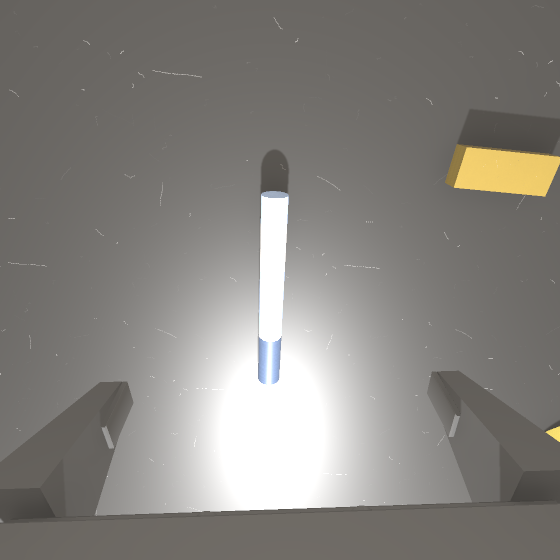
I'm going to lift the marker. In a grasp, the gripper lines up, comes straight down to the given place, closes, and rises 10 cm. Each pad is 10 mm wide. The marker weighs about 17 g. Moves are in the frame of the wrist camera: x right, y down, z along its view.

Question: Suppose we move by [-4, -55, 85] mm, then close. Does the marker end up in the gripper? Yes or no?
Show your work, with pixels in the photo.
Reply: Open fingertips: [183, 253] and [363, 247]
Their height above the table: 20 mm
Way in: clear.
Between the pads: nothing. They close 4 mm short of it.
Answer: No
